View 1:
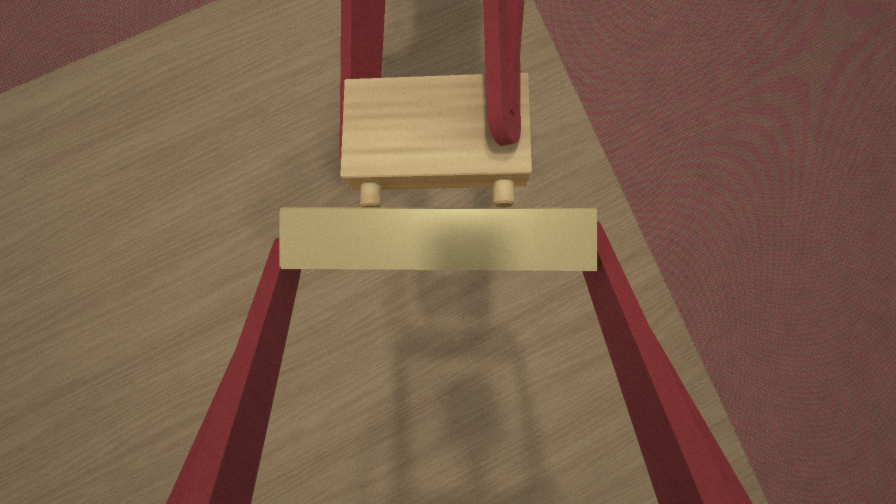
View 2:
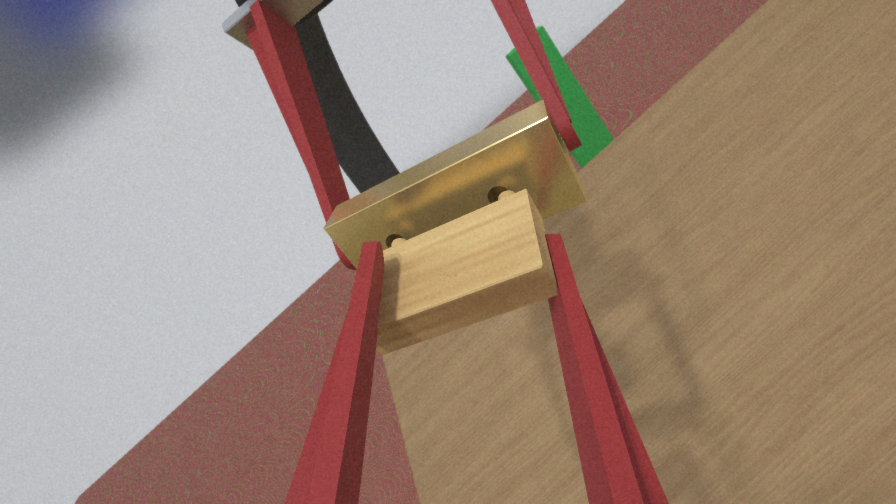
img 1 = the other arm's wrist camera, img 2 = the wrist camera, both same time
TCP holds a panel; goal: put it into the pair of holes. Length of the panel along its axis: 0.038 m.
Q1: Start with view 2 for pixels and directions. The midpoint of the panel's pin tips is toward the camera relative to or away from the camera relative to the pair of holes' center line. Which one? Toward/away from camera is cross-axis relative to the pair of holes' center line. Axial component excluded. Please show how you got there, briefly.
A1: View 2: leading end at (451, 221), pair of holes at (444, 220)
View 1: leading end at (436, 206), pair of holes at (445, 213)
Let g be the gap along the axis, d the offset away from view 2's camera, and s the offset to the right in view 2
s ≈ 2.3 mm
In view 2 it looks -0.1 mm out along the axis: 0.53 g + 0.85 d - 0.01 s = -0.1
In view 1 it looks 2.0 mm out along the axis: 1.0 g - 0.07 d - 0.06 s = 2.0
Solving: g = 2.0 mm, d = -1.4 mm
Answer: toward

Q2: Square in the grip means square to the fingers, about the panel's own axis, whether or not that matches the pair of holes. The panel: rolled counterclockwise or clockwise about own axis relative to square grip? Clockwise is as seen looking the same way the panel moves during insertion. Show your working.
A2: Across its leading end, its midline runs from (393, 246) to (516, 193)
Square in the fingers, that would run from (382, 224) to (522, 218)
So it's rolled about 26° counterclockwise
Answer: counterclockwise

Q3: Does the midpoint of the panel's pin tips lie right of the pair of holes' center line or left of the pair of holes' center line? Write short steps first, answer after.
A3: Leading end at (451, 221), pair of holes at (444, 220)
Gap along the axis ≈ 2.0 mm
Pushed straight in, it lands at (452, 218)
Its miss has a component of 7.0 px right
Scale that way ≈ 3.08 px/mm
Offset = 7.0 / 3.08 = 2.3 mm
Answer: right

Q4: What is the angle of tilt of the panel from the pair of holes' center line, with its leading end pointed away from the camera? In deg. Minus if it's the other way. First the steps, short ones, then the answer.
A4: If it were straight, the panel would be seen about 32° from end-on
It's seen about 40° from end-on
Its rear end leans 40 - 32 = 8° away from the camera, so its leading end points toward the camera
Answer: -8

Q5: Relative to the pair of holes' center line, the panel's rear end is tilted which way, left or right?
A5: right

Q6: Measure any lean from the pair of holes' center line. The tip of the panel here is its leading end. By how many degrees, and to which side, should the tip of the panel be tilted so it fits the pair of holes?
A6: 7° to the right
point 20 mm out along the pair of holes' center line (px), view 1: (445, 144)
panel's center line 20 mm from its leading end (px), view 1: (436, 142)
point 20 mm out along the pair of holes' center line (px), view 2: (438, 256)
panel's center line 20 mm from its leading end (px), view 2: (452, 265)
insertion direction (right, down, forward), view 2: [0.10, -0.58, 0.81]
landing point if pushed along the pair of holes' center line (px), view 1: (436, 213)
